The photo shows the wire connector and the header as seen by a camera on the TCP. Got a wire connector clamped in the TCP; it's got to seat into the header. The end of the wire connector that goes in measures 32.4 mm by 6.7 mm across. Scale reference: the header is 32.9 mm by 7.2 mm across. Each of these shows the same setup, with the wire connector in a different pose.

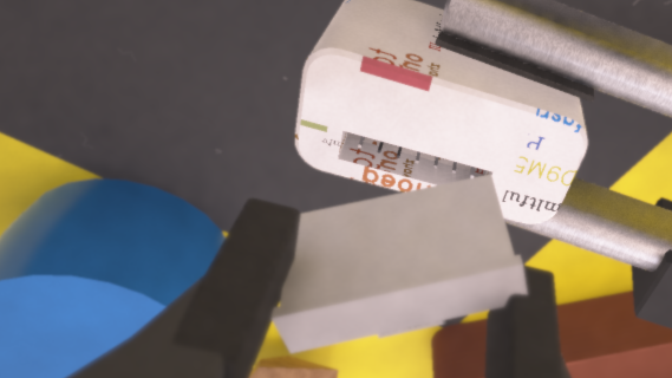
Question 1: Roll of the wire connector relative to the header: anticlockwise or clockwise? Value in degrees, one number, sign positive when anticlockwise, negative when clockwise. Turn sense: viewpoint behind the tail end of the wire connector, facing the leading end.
+25.6

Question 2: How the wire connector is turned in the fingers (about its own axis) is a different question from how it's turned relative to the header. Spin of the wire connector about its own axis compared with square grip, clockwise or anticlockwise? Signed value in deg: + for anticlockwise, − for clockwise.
+25.8

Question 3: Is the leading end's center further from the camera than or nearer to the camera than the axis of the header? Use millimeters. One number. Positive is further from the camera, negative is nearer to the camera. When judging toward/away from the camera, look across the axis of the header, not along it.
-11

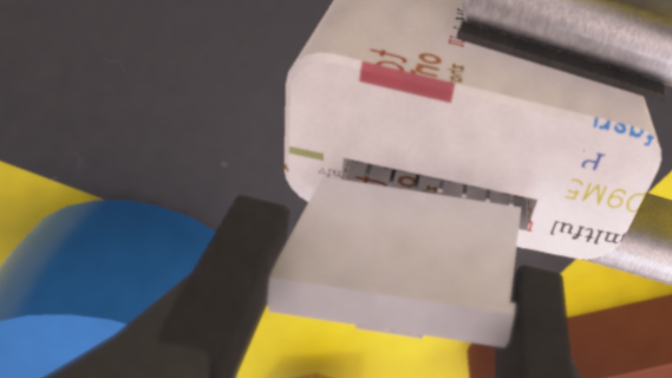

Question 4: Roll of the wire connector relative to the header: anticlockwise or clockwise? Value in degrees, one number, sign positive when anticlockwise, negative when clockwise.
+7.3

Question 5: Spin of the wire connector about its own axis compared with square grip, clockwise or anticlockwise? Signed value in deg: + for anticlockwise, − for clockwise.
+11.0

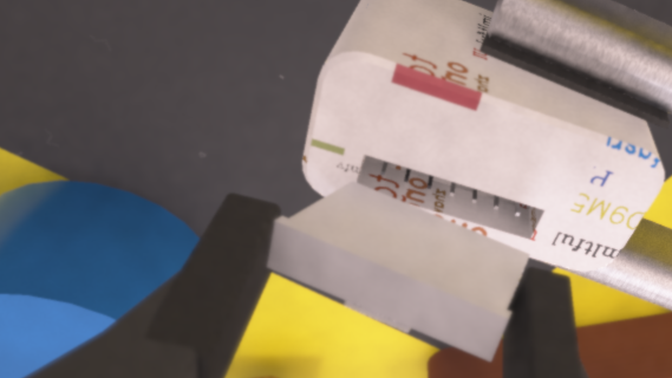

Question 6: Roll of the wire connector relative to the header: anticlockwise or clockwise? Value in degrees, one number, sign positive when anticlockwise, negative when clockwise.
+2.6

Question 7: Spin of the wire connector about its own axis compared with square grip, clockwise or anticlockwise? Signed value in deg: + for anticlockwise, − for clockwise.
-2.1

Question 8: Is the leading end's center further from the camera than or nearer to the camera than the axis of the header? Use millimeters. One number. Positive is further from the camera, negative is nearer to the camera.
+3

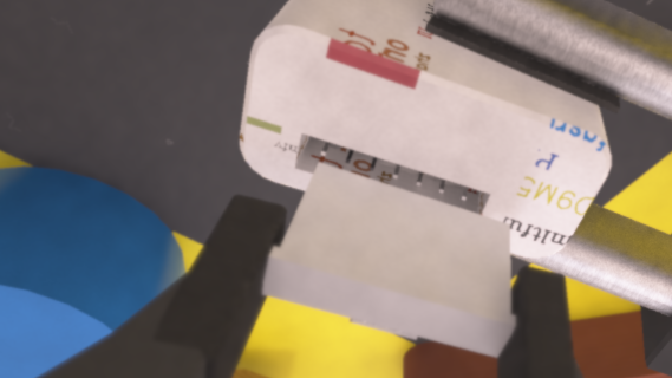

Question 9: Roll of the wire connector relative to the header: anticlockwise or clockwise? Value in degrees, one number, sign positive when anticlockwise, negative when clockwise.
-0.8

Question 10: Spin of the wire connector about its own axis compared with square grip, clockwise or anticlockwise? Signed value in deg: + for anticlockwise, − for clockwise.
-4.2

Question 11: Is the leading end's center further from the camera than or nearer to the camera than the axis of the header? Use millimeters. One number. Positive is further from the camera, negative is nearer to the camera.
0

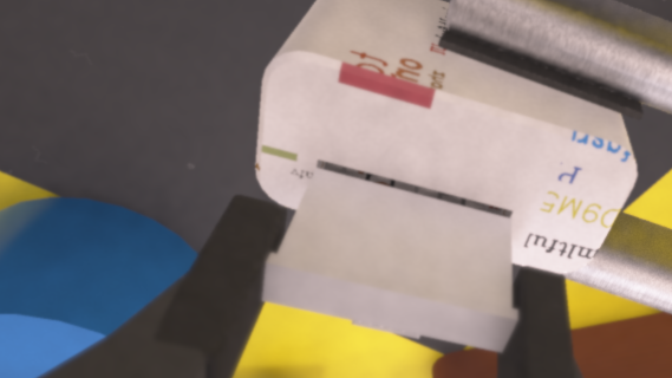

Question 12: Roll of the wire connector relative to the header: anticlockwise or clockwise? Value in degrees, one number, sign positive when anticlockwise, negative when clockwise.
0.0

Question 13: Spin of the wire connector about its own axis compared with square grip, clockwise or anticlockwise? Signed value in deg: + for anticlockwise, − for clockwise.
0.0

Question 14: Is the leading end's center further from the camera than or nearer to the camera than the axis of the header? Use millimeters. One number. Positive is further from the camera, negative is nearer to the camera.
0

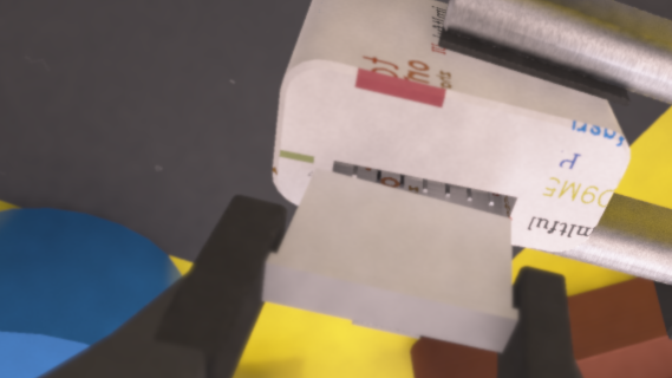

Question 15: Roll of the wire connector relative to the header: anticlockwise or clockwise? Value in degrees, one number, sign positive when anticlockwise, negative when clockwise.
0.0

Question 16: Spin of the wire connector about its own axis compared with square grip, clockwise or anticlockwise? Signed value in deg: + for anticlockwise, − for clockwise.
0.0

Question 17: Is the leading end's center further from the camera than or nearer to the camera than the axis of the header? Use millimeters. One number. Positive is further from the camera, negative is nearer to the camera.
-3

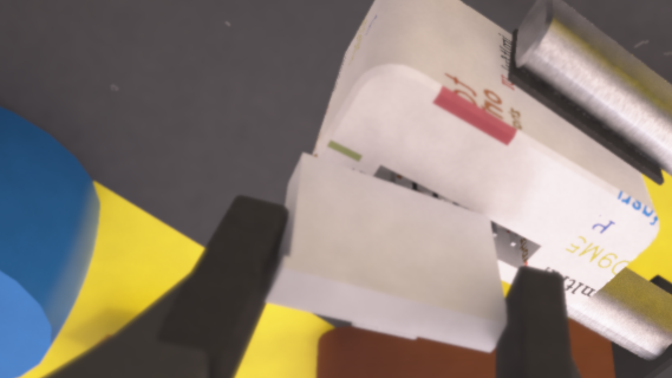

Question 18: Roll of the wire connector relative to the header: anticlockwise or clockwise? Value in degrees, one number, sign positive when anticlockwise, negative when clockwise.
+3.5

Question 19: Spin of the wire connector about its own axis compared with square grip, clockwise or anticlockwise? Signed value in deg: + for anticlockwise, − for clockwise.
-14.1

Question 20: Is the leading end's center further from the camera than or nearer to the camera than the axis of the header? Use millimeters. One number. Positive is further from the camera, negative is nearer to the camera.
-6

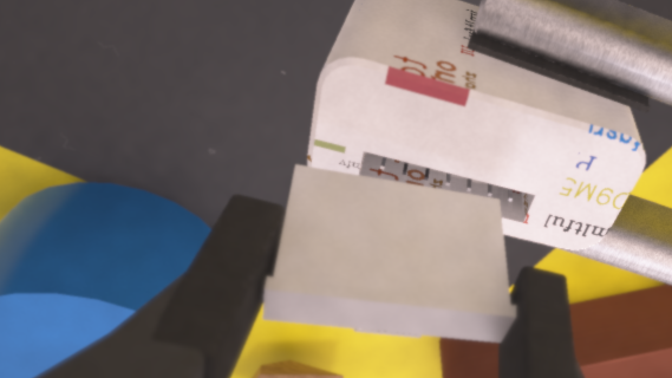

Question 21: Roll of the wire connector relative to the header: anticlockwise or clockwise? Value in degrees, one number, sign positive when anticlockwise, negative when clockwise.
0.0

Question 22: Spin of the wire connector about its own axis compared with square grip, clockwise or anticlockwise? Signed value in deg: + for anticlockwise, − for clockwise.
-0.7

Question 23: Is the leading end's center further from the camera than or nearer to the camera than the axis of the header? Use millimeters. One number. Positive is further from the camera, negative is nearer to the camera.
-7
